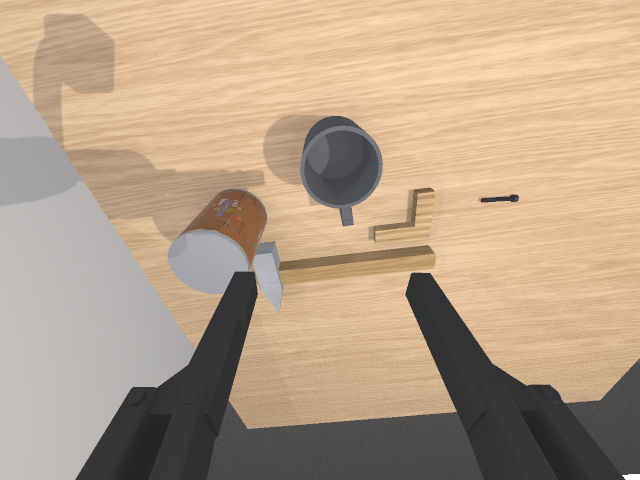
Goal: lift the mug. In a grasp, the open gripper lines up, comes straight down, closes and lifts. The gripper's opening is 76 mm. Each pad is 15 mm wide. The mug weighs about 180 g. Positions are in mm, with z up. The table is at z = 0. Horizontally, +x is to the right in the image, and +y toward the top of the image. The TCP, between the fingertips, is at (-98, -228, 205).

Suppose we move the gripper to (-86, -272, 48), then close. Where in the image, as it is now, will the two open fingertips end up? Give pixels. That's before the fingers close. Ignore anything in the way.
(300, 218) and (366, 219)

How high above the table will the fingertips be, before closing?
48 mm

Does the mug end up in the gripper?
Yes.

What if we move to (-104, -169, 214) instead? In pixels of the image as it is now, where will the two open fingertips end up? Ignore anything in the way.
(208, 170) and (431, 174)

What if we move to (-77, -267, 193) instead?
(302, 317) and (423, 317)

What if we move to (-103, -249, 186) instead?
(259, 290) and (384, 290)

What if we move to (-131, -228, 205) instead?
(189, 284) and (342, 285)

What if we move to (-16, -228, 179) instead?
(404, 252) and (530, 253)

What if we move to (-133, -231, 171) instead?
(211, 251) and (334, 252)

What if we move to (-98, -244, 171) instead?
(270, 267) and (386, 267)

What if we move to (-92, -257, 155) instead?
(283, 268) and (386, 269)
